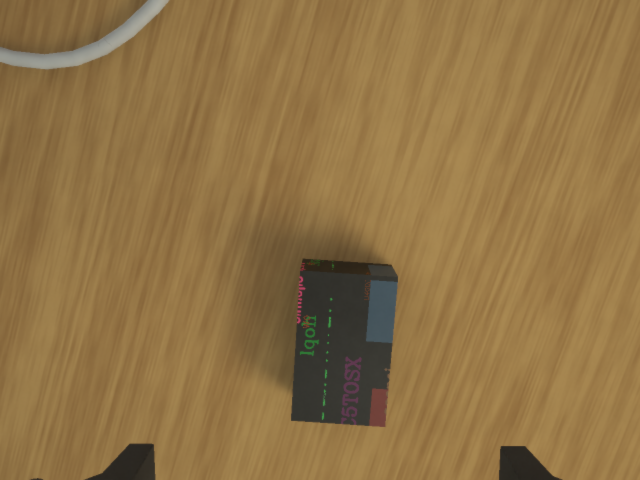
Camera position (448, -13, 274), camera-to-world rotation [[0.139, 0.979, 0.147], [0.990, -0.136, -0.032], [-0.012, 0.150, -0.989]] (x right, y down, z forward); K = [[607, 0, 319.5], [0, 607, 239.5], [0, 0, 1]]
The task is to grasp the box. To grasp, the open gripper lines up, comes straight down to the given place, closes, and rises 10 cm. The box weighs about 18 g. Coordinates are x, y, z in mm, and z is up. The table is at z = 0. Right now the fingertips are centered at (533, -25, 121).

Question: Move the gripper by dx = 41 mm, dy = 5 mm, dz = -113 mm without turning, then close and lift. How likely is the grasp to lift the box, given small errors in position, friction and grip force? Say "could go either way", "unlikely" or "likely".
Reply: unlikely
